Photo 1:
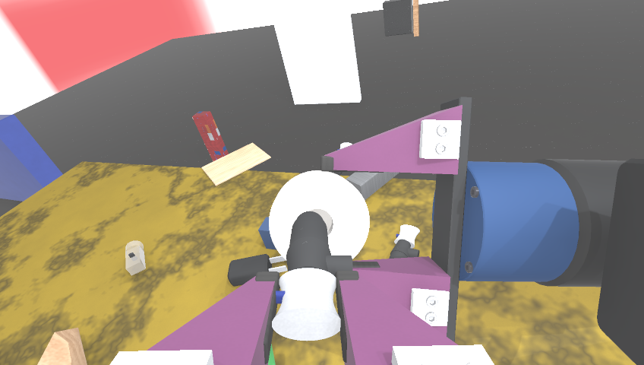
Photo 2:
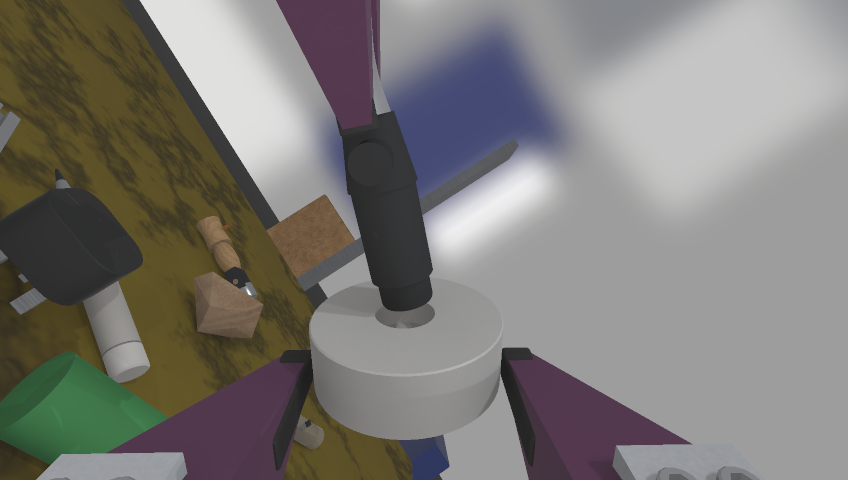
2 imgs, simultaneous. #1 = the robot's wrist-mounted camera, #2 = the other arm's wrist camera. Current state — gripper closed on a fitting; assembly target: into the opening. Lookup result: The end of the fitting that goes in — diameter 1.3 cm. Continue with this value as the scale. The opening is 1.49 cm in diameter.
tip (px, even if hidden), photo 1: (309, 223)
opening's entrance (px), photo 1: (317, 224)
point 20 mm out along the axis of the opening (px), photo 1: (319, 236)
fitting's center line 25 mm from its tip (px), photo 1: (309, 251)
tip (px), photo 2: (407, 299)
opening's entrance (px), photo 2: (405, 312)
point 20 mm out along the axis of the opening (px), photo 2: (403, 236)
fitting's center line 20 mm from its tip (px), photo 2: (391, 224)
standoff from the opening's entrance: 1.8 mm
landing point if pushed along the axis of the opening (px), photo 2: (408, 305)
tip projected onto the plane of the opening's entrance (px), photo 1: (309, 223)

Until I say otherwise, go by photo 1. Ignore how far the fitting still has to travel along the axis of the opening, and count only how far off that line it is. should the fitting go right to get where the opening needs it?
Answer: yes

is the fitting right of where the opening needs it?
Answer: no

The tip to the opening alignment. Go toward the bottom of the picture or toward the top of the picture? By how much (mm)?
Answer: 0.8 mm down

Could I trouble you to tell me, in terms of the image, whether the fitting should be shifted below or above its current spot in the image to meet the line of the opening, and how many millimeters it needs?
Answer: Below, 0.8 mm

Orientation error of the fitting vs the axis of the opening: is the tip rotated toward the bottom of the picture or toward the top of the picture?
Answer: up

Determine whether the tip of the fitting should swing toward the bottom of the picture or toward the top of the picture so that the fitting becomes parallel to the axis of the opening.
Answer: down

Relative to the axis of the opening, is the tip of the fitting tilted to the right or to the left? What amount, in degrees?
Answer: 1.9 deg right

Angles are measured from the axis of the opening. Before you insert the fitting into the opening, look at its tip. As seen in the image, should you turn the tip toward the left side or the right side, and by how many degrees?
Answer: The left side, 1.9 degrees
